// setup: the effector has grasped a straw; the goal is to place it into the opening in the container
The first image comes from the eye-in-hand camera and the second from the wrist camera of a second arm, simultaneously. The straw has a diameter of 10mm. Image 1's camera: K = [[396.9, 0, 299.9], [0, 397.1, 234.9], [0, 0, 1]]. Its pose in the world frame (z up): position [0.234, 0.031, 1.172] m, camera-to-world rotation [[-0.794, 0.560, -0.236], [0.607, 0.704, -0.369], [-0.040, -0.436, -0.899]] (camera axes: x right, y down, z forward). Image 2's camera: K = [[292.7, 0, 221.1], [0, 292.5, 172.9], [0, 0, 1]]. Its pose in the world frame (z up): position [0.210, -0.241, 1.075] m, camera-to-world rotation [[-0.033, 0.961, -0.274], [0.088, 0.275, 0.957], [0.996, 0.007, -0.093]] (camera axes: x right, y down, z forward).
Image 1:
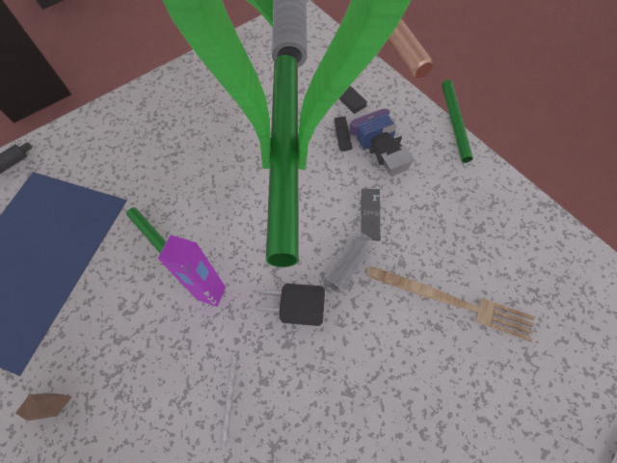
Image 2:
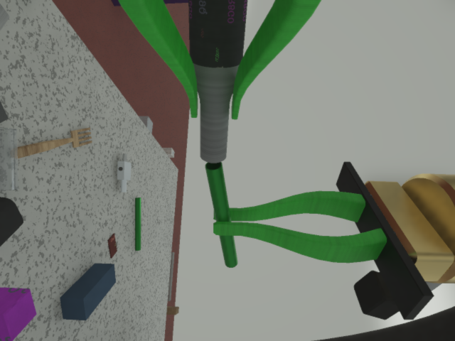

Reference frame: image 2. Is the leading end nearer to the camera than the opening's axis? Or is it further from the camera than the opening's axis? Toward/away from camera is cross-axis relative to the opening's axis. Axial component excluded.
nearer
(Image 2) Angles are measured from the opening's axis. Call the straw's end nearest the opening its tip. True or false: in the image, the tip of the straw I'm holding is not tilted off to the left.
False
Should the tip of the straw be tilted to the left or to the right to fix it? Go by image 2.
The tip should be tilted to the right.
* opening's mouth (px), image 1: [289, 56]
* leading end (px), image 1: [285, 65]
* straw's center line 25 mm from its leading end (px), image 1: [285, 107]
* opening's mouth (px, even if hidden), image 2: [213, 155]
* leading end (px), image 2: [213, 164]
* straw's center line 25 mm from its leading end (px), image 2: [219, 197]
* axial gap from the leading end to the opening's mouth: 5 mm
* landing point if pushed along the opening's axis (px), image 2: [213, 156]
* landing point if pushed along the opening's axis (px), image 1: [286, 55]
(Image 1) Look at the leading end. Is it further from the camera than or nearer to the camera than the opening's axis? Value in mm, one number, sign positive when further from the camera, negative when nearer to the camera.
0
